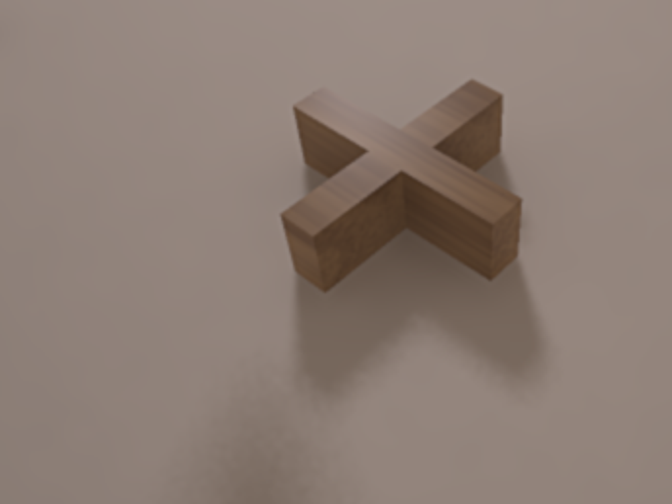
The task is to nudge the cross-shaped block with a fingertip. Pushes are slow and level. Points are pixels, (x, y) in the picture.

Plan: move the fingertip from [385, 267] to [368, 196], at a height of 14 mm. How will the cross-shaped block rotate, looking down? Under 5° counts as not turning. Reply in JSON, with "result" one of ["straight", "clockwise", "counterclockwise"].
{"result": "clockwise"}
